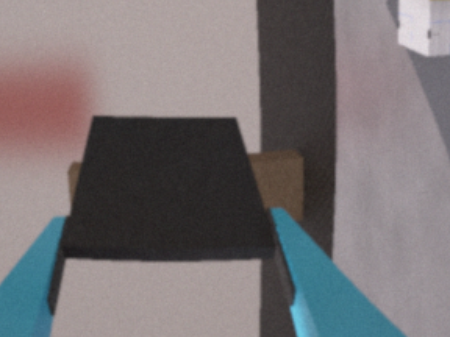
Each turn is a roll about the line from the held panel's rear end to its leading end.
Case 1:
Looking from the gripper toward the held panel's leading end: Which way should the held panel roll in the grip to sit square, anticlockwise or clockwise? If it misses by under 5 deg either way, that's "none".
none
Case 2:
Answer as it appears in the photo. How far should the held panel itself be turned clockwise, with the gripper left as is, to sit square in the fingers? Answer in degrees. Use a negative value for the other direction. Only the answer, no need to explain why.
-3
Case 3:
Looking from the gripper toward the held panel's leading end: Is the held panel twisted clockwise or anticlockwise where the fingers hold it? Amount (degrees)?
3 deg clockwise
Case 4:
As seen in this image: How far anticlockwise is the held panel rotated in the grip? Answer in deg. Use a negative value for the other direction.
-3
